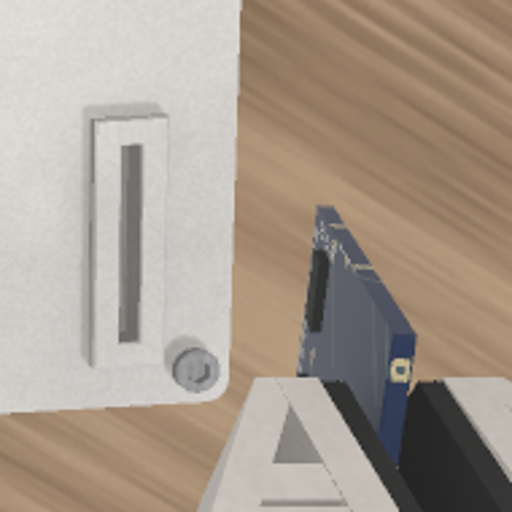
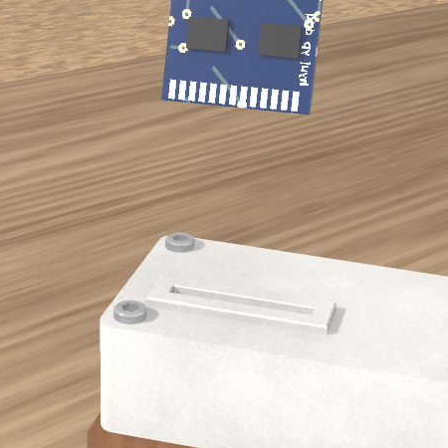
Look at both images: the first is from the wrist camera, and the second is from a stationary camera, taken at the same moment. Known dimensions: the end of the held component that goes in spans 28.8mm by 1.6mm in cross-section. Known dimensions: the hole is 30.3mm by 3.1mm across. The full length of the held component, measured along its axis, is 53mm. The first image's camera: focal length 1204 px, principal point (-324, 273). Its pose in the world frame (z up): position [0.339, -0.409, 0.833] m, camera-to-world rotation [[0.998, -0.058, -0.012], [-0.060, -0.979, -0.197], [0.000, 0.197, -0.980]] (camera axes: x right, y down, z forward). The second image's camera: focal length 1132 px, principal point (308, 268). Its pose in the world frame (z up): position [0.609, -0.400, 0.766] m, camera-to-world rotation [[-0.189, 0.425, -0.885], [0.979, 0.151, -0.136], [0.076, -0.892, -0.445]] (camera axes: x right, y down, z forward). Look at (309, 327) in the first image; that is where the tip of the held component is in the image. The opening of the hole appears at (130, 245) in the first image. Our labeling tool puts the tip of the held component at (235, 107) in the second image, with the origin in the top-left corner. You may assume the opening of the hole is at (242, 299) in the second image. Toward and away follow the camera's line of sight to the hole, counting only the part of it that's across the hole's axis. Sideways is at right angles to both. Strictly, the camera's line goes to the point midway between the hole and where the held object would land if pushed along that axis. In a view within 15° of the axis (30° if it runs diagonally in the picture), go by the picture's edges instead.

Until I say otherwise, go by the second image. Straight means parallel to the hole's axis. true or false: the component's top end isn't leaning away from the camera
false

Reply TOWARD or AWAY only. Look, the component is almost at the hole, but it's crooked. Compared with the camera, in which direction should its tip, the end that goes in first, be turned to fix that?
AWAY

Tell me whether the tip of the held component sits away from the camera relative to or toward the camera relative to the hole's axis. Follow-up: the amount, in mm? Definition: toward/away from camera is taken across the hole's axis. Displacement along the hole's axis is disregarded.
Toward, 4.2 mm

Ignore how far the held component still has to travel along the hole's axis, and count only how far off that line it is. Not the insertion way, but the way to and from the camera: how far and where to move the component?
4.2 mm farther from the camera

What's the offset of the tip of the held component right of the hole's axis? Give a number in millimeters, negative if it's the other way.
-3.4

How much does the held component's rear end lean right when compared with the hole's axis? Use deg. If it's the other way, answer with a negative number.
3

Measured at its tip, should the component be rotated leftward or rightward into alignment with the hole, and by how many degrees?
Rightward, 3°

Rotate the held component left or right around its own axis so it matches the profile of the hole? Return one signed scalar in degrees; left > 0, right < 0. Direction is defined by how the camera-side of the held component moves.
-3
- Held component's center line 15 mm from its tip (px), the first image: (324, 366)
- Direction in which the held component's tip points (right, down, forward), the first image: [0.37, -0.23, 0.90]
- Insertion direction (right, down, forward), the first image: [0.00, -0.20, 0.98]
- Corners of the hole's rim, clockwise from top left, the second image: (174, 285), (314, 307), (311, 314), (169, 291)
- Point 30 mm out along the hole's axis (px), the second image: (249, 165)
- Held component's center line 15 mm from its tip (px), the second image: (243, 27)
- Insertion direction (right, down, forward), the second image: [-0.08, 0.89, 0.44]
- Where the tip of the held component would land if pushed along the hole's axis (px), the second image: (225, 308)
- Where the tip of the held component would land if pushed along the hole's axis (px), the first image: (162, 258)
